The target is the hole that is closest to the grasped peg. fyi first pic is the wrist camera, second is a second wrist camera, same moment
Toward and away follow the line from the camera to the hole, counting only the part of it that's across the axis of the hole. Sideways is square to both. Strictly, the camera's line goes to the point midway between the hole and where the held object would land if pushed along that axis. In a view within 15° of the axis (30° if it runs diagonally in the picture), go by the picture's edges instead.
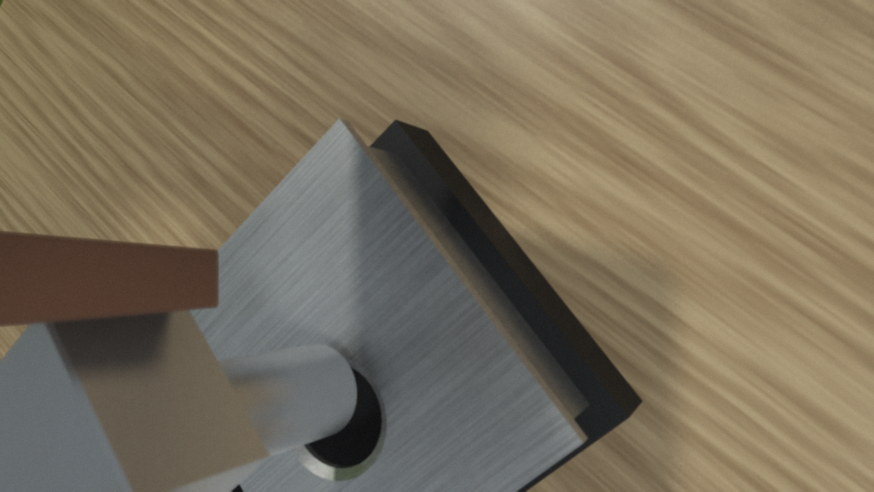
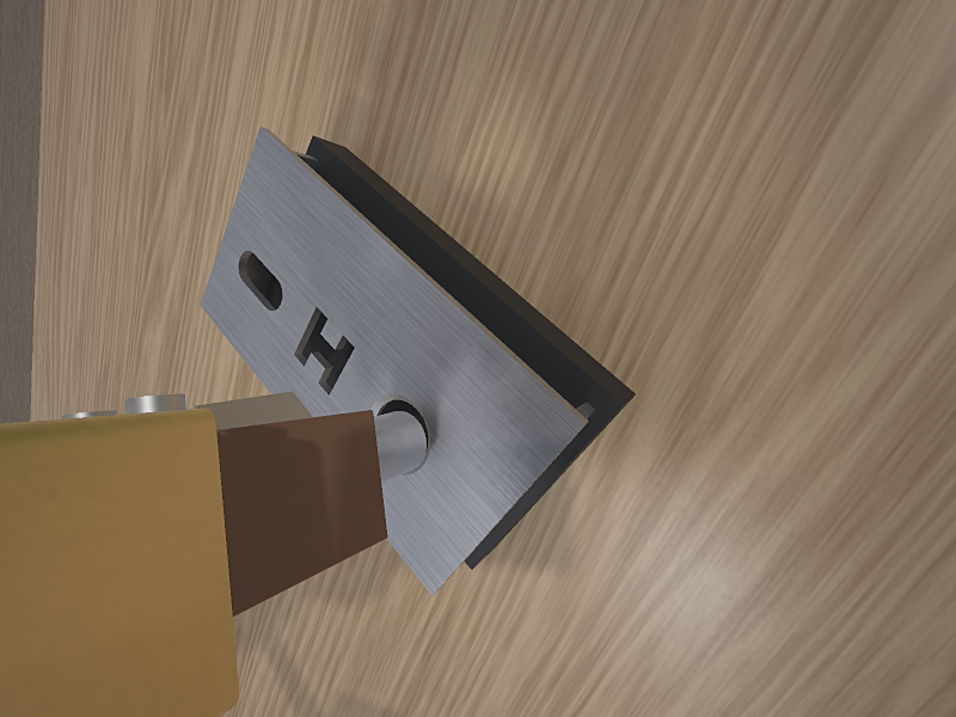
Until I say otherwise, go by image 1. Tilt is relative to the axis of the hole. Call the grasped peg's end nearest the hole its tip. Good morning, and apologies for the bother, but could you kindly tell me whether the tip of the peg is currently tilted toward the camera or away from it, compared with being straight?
Toward
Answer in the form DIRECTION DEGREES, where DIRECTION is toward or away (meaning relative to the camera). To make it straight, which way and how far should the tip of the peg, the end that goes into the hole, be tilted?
away 1.9
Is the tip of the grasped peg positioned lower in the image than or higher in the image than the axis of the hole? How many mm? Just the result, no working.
5.2 mm higher
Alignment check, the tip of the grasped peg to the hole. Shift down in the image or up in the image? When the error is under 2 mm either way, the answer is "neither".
Down
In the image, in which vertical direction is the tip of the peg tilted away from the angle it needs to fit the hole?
Down
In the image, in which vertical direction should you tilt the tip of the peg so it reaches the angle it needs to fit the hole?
Up
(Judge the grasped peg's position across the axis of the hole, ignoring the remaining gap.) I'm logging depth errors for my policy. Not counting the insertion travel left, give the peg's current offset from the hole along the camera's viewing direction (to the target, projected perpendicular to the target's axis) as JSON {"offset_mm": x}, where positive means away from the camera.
{"offset_mm": -2.9}
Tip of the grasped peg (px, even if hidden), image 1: (326, 388)
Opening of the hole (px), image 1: (331, 417)
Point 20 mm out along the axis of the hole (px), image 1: (259, 444)
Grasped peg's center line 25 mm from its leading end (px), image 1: (222, 414)
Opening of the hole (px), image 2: (397, 434)
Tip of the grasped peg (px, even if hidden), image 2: (406, 439)
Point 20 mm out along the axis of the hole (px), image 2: (343, 455)
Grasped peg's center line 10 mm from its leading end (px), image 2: (381, 447)
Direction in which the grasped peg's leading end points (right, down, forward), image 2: [0.50, -0.07, 0.86]
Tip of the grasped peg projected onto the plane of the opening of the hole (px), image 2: (413, 436)
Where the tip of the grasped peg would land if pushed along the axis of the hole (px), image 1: (335, 385)
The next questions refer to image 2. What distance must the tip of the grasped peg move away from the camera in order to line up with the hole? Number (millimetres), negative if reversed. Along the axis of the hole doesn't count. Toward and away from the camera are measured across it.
+5.6
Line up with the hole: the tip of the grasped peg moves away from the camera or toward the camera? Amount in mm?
5.6 mm away
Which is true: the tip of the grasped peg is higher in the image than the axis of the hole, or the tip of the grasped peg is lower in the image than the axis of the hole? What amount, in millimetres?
2.1 mm lower
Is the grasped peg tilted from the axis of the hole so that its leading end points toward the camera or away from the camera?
Away
